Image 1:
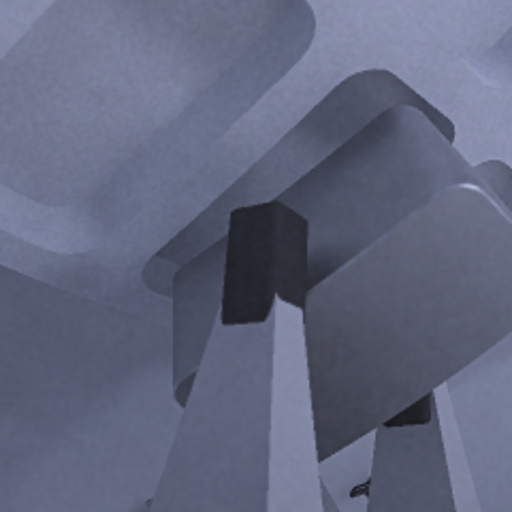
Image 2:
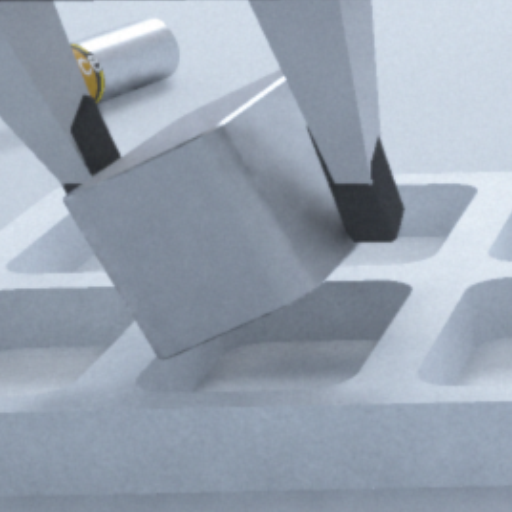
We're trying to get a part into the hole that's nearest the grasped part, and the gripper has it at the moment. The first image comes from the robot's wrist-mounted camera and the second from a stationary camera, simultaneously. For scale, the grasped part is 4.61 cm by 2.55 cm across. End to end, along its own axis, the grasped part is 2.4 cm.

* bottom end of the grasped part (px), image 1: (334, 245)
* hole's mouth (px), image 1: (304, 211)
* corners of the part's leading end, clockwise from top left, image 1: (160, 281), (404, 92), (501, 197), (274, 367)
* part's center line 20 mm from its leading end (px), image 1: (364, 329)
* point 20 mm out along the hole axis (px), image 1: (364, 307)
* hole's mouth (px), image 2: (280, 332)
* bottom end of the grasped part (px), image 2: (284, 279)
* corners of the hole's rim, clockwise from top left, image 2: (222, 283), (420, 278), (347, 388), (121, 394)
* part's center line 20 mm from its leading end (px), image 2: (210, 149)
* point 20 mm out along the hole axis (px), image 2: (260, 194)
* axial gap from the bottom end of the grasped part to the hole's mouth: 0.008 m
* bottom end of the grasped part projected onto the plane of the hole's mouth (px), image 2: (292, 331)
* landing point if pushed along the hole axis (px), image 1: (313, 211)
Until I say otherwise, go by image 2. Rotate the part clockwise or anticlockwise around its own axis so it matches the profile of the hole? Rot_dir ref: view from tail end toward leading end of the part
anticlockwise
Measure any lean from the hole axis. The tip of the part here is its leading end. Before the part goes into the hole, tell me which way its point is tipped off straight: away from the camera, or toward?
Toward
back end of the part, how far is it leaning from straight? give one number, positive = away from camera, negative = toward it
+7°
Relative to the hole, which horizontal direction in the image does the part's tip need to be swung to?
Left
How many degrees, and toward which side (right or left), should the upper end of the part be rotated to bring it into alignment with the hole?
22° to the right
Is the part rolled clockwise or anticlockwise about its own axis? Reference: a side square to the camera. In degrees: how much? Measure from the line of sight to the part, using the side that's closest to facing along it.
clockwise, 26°
